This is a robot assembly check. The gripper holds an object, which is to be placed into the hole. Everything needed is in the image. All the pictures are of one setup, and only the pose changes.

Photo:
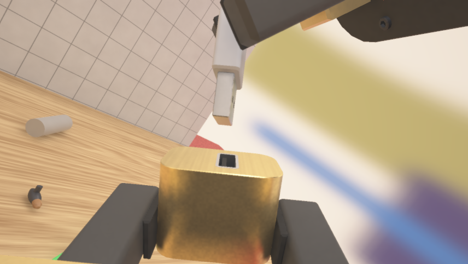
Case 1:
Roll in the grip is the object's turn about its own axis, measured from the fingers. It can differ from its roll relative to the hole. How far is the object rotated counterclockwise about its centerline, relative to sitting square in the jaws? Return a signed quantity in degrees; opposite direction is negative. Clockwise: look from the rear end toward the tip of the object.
-15.7

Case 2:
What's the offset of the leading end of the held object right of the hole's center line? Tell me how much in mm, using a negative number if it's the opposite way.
-2.5

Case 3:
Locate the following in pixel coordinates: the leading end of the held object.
[222, 121]

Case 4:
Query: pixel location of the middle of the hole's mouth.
[227, 160]

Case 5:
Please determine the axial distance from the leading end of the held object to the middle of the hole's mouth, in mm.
12.3 mm

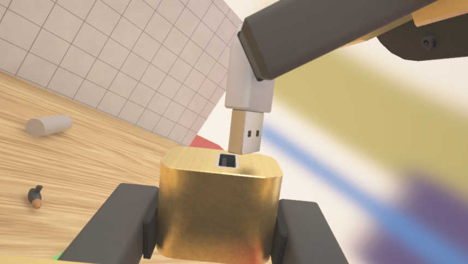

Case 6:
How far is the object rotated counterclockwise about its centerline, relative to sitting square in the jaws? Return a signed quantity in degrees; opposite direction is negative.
-31.4

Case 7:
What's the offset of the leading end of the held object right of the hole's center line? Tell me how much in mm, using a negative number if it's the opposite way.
4.7

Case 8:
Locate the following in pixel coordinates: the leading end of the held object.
[244, 152]

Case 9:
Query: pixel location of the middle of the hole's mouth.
[227, 160]

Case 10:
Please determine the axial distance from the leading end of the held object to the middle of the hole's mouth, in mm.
3.7 mm

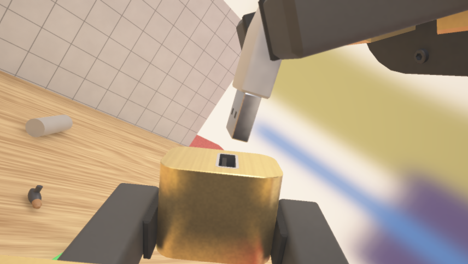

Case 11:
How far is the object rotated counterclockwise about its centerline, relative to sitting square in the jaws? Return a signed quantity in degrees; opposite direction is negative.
0.0

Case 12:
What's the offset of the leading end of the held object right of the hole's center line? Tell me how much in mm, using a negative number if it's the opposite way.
1.6

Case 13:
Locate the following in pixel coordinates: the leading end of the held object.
[235, 134]

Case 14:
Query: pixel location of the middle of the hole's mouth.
[227, 160]

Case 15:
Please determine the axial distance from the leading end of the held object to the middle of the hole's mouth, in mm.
9.2 mm

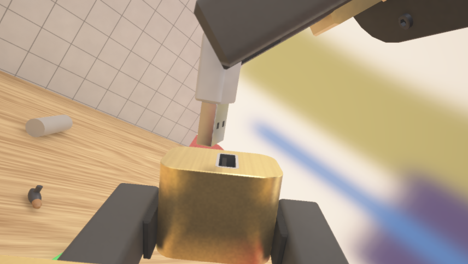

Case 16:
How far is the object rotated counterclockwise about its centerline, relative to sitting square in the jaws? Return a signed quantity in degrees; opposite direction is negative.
-15.3

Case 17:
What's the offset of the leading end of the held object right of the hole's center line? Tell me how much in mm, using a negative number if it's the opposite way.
-5.5

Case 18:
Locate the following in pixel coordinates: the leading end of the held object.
[210, 142]

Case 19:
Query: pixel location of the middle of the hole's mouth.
[227, 160]

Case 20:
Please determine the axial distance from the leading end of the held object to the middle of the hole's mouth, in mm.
5.2 mm

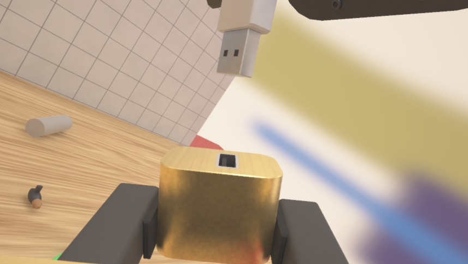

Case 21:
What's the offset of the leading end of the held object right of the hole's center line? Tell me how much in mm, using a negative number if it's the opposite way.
-0.9

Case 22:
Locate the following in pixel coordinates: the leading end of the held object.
[233, 75]

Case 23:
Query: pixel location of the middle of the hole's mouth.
[227, 160]

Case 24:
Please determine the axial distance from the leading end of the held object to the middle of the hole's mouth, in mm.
25.0 mm

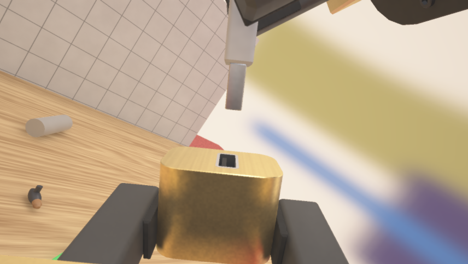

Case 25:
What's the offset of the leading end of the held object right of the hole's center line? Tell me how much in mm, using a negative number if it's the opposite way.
0.0

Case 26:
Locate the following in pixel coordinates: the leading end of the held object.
[233, 107]

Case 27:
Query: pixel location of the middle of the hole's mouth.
[227, 160]

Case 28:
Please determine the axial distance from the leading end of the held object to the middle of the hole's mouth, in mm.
15.9 mm

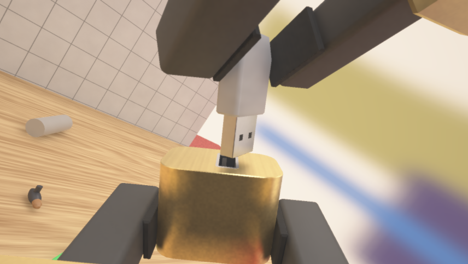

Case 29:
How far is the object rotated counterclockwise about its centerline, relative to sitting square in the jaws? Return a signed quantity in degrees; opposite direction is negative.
26.0

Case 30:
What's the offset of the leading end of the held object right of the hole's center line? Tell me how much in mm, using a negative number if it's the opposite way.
2.6

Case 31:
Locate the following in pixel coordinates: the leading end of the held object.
[237, 153]

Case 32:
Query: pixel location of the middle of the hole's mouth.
[227, 160]

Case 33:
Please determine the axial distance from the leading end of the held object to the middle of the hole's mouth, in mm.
2.4 mm

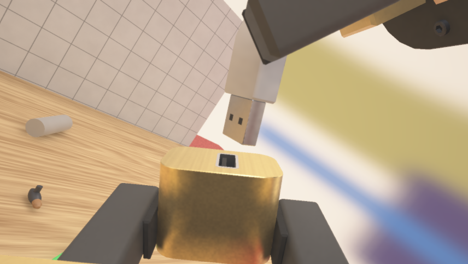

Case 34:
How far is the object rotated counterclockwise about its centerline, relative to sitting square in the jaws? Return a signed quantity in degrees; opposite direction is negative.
28.1

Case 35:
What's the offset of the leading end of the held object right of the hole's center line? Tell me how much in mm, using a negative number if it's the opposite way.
2.4

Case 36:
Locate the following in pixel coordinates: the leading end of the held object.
[238, 139]

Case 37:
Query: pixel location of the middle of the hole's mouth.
[227, 160]

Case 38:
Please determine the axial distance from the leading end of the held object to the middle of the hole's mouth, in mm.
7.4 mm
